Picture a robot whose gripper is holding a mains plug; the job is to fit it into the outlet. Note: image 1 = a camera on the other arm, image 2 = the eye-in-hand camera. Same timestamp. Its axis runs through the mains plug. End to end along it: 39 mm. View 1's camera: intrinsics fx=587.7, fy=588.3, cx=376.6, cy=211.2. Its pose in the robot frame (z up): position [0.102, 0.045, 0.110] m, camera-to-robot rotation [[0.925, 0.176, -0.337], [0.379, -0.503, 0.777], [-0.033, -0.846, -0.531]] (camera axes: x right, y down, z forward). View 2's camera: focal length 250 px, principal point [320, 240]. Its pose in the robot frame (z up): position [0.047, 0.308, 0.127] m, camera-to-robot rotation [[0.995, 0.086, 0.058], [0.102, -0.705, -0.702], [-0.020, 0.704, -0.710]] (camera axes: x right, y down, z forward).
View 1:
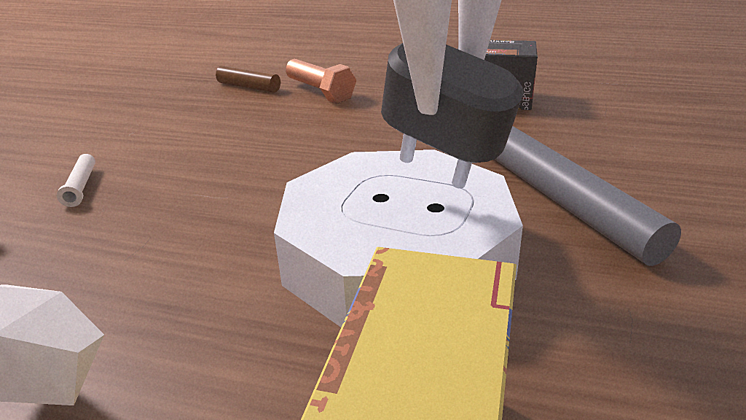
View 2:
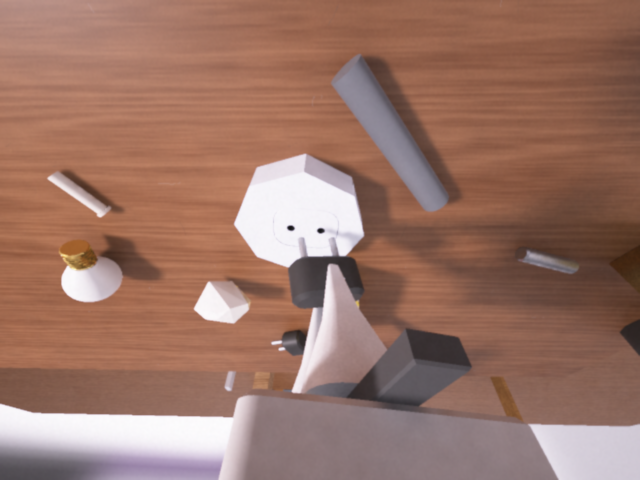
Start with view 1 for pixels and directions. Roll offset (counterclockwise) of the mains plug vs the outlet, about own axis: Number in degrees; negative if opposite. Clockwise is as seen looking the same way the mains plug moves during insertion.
-8.7
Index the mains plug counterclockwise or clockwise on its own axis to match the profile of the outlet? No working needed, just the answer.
counterclockwise
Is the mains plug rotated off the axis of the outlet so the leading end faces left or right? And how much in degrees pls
8.6° left
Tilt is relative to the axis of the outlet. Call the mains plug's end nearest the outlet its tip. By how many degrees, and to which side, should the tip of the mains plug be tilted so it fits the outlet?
8.6° to the right
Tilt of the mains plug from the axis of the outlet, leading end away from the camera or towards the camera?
away
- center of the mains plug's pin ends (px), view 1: [431, 171]
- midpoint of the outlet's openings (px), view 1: [407, 202]
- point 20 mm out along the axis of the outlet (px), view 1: [407, 147]
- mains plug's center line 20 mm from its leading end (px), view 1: [443, 122]
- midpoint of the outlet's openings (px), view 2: [305, 229]
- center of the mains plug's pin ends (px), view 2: [316, 238]
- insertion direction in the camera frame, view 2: [0.02, -0.70, 0.71]
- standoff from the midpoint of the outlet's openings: 11 mm
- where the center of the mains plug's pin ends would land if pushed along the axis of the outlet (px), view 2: [317, 226]
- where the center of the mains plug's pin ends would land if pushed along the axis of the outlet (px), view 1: [431, 201]
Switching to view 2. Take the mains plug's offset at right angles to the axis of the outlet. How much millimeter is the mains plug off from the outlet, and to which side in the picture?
7 mm to the right
